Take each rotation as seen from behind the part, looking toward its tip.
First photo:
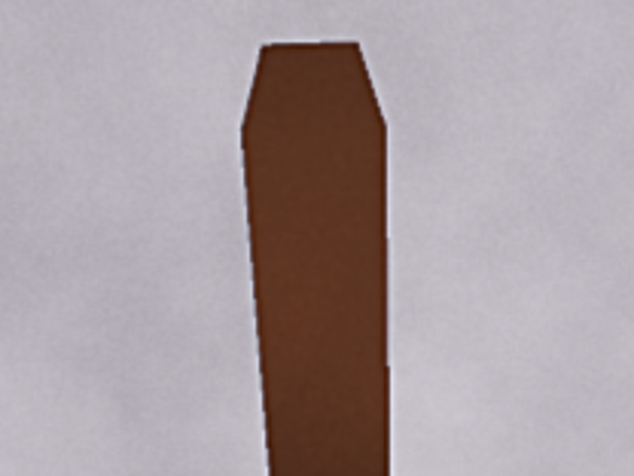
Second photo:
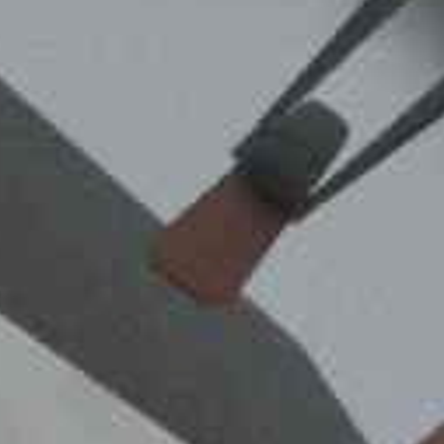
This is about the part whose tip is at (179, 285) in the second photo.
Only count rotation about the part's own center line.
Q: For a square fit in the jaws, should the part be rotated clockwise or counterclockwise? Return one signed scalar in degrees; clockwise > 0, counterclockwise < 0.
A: -12.4
